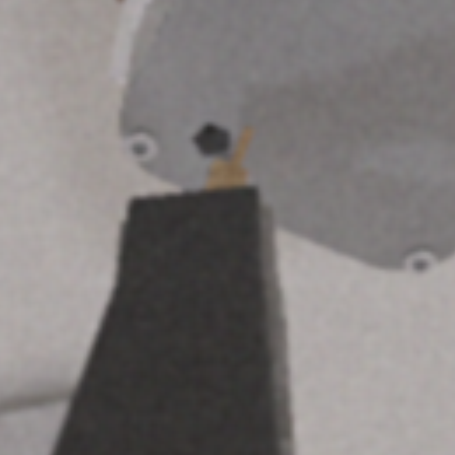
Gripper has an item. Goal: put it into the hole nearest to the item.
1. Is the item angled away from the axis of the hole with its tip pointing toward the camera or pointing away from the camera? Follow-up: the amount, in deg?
Hard to tell from this view: probably between 12 degrees toward and 18 degrees away. I'd look again from closer, or from another side.

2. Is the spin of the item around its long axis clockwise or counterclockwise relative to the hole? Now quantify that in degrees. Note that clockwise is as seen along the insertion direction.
Unclear from this view: somewhere between 13 degrees clockwise and 15 degrees counterclockwise. I'd look again from closer, or from another side.

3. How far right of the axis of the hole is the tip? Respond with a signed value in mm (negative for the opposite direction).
2

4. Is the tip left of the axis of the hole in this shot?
No
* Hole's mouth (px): (212, 141)
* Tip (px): (226, 165)
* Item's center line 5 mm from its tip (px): (222, 183)
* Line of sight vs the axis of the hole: 33 degrees
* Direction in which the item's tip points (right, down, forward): [0.12, -0.58, 0.81]
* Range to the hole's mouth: 17.4 cm
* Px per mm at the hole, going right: 6.4
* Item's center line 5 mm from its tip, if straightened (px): (225, 184)
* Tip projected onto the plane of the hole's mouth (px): (227, 145)
